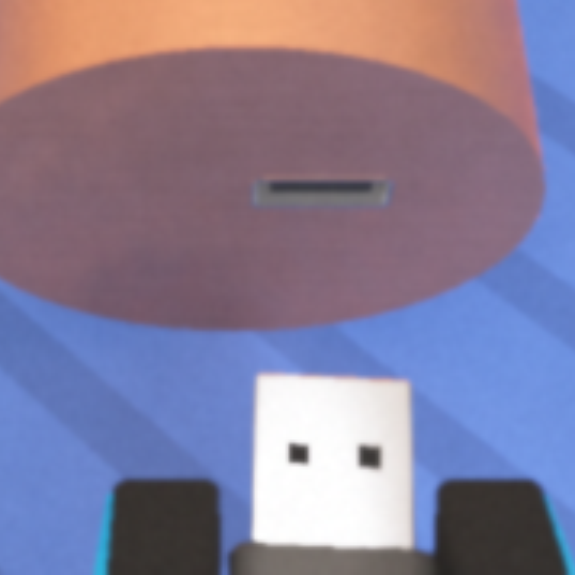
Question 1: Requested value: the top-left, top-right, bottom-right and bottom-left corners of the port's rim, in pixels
(256, 180), (390, 180), (385, 205), (255, 205)

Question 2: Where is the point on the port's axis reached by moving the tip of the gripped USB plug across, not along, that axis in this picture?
(335, 435)

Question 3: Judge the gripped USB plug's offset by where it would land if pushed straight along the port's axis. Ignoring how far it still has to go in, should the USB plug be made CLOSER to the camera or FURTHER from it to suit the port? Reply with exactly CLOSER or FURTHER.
FURTHER

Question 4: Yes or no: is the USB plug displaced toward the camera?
Yes

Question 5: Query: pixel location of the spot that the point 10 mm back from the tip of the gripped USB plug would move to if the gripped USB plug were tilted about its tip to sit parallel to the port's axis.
(339, 517)

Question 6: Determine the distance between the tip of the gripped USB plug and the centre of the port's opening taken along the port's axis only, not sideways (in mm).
22.2

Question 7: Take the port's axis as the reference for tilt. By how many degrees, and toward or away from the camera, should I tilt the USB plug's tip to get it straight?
8.2 degrees, away from the camera.

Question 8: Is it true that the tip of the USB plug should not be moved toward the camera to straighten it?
Yes

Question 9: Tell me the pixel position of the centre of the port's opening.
(321, 193)

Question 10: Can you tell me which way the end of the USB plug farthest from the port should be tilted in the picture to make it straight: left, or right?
Right

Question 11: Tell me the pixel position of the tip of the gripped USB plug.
(331, 383)

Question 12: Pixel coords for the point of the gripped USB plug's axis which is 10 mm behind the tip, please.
(331, 522)

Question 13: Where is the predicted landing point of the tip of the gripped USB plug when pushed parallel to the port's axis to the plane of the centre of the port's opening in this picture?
(317, 131)
